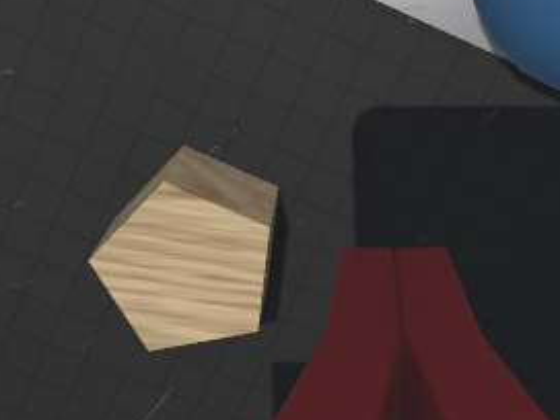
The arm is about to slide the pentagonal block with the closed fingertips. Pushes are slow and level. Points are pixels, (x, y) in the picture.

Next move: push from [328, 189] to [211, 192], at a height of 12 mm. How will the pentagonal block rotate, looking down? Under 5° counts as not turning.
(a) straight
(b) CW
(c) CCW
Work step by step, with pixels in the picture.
In the picture, it goes mostly left.
The center of mass is at [195, 247]. Projected to the push's height, it's at [197, 242].
The push's line passes above the center of mass.
Pushing left, above the center of mass, turns it counterclockwise.
Answer: c
